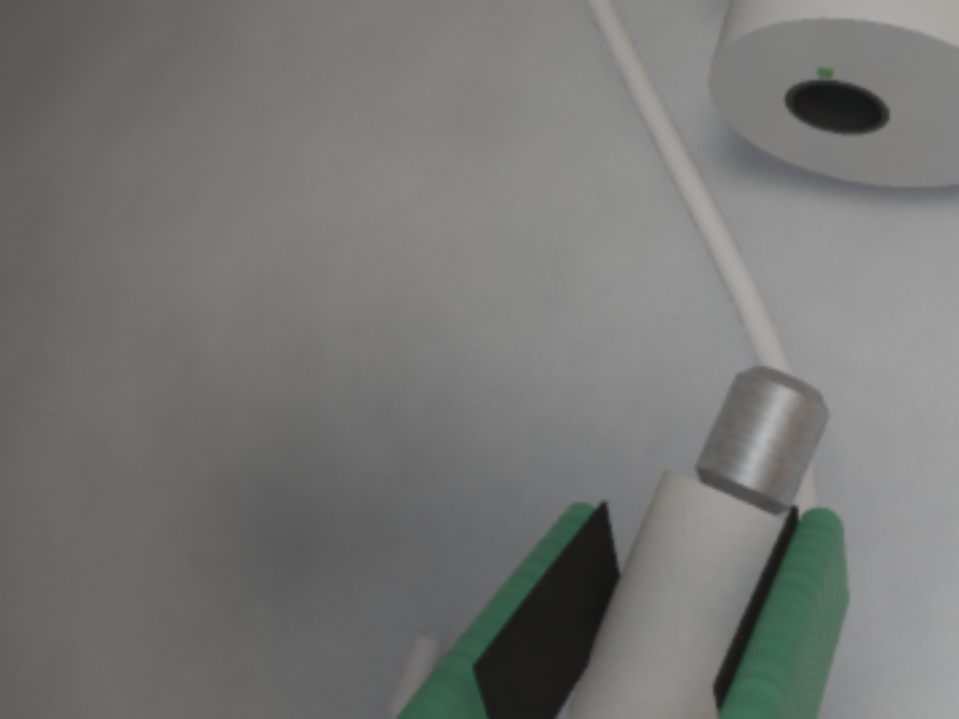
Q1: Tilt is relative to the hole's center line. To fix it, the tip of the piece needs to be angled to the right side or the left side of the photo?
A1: It needs to be angled to the left side.
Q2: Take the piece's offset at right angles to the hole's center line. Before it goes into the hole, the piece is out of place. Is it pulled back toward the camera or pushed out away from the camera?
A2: Pulled back
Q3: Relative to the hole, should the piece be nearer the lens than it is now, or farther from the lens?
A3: Farther
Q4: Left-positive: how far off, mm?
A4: -0.8 mm
